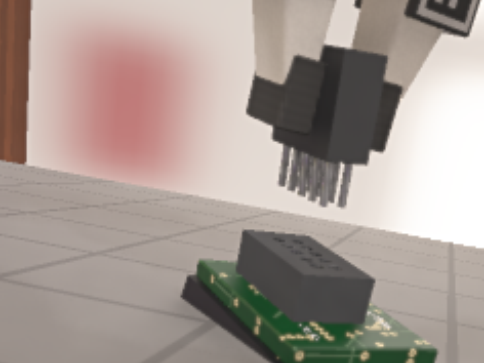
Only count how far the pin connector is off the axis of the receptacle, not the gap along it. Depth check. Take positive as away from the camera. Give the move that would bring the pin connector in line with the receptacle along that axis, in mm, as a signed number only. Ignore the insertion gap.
-3.8
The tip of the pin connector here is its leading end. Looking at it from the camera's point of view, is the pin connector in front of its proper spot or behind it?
behind
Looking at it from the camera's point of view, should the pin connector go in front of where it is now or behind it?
front
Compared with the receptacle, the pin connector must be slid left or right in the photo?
Right
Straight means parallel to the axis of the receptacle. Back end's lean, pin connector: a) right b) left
b
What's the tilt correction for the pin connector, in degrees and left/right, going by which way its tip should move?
3° left
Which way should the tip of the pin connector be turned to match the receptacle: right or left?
Left
